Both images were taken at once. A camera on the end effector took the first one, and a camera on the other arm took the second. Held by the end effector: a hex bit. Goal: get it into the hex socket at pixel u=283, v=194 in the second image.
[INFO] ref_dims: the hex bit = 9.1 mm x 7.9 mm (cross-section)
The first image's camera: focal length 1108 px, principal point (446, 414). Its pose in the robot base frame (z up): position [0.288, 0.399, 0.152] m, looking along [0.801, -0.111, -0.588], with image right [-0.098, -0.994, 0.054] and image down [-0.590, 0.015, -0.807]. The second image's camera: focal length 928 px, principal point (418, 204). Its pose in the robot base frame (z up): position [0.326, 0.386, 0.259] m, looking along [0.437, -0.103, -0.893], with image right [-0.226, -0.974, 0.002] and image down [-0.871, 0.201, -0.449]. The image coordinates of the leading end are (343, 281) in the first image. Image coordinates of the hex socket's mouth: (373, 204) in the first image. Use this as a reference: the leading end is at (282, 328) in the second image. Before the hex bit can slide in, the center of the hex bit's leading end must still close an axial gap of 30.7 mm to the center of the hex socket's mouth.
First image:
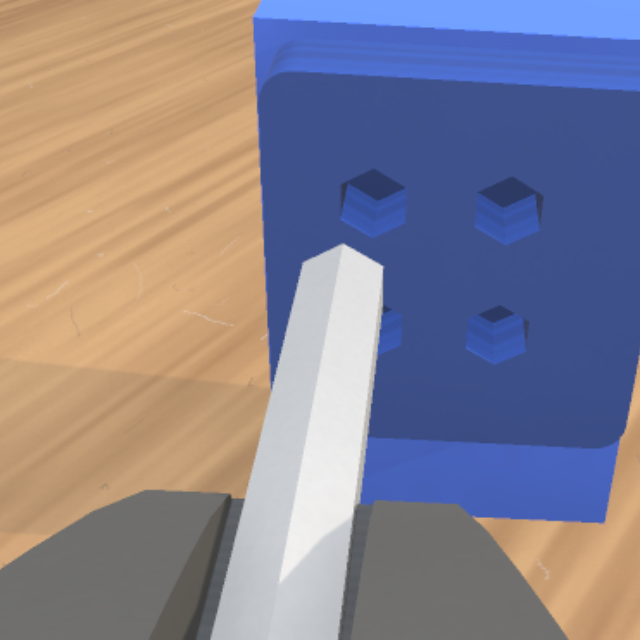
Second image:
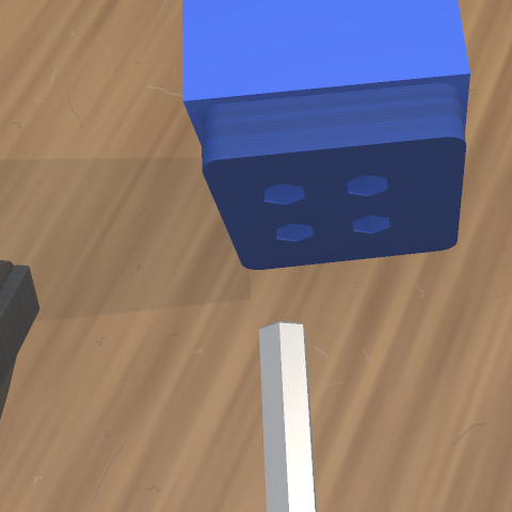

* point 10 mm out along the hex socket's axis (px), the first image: (367, 240)
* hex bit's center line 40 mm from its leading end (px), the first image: (294, 558)
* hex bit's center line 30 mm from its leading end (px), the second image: (291, 497)
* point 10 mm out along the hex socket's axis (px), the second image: (286, 238)
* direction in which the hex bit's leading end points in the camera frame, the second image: [-0.12, -0.89, 0.45]
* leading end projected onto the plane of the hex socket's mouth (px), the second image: (274, 181)
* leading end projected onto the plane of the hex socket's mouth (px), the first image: (365, 159)
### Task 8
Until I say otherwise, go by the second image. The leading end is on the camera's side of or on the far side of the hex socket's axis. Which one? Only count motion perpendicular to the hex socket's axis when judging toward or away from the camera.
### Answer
camera's side
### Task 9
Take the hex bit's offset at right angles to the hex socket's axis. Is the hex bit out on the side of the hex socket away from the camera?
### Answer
No
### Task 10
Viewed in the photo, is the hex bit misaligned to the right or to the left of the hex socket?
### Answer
Left
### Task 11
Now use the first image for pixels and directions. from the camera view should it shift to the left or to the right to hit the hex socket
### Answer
to the right
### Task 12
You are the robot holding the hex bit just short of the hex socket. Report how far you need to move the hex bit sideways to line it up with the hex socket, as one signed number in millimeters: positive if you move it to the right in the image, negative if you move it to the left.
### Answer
+1.8 mm
